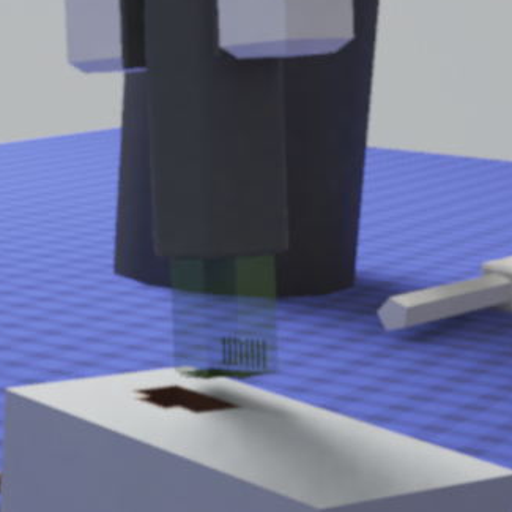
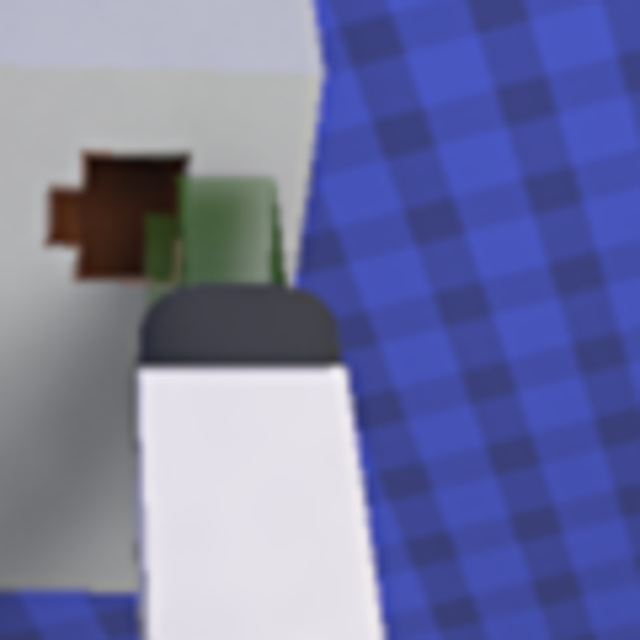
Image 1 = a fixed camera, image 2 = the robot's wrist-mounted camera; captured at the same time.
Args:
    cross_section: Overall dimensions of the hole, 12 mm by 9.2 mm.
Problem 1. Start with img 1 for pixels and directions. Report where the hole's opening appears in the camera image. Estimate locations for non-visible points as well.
(186, 398)
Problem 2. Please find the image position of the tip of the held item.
(225, 373)
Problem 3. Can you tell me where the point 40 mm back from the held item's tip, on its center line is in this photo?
(213, 50)
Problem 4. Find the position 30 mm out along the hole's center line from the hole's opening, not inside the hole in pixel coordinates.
(203, 156)
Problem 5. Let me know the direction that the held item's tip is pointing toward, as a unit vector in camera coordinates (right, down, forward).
[0.06, 0.99, 0.11]
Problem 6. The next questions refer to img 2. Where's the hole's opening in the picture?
(130, 218)
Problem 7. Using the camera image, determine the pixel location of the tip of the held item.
(224, 243)
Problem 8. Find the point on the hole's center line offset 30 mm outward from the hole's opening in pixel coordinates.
(145, 539)
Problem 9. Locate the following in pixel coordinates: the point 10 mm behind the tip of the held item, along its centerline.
(231, 327)
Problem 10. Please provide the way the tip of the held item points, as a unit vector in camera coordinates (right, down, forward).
[0.01, -0.57, 0.82]
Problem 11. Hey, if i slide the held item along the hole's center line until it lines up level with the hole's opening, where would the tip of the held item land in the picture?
(222, 218)
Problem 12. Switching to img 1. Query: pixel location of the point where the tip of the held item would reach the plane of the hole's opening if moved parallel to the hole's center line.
(224, 393)
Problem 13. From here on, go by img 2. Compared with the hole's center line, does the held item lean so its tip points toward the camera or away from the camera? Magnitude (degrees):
Away, 8.5 degrees
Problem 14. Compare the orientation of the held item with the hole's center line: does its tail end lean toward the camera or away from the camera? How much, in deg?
Toward, 8.5 degrees
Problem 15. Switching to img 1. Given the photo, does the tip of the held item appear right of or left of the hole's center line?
Right
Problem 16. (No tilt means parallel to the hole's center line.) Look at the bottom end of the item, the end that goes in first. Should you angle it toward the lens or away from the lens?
away
